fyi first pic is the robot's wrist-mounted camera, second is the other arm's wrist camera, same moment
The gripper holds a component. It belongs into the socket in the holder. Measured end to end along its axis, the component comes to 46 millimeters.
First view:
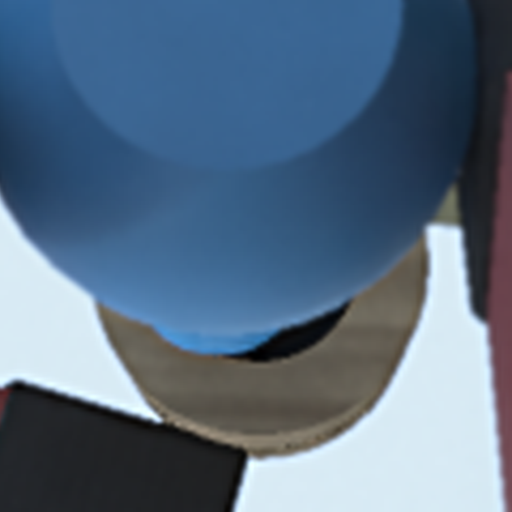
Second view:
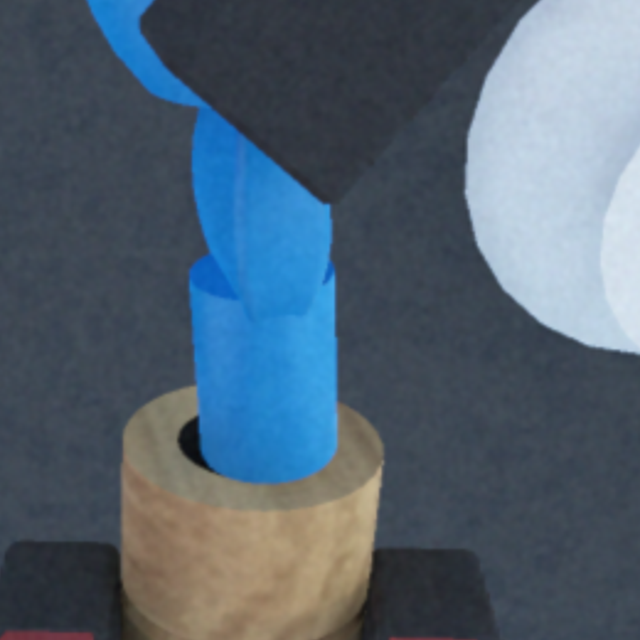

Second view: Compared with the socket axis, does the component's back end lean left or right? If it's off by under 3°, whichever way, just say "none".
Left

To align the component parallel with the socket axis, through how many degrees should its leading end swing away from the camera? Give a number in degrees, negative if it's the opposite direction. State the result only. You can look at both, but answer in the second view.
0

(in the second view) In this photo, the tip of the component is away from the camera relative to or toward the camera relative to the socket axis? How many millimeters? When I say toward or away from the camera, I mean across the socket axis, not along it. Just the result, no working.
Toward, 2.0 mm

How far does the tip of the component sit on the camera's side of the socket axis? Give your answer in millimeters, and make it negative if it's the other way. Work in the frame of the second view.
2.0
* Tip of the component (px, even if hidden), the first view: [217, 269]
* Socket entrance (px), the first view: [260, 261]
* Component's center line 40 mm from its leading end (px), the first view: [225, 48]
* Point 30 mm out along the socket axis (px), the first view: [255, 171]
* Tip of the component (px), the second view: [269, 450]
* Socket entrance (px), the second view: [253, 441]
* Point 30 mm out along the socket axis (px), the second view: [280, 7]
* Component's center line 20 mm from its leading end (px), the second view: [257, 171]
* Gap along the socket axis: 0.5 mm
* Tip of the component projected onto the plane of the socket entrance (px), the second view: [268, 457]
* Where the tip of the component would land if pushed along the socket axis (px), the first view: [217, 270]
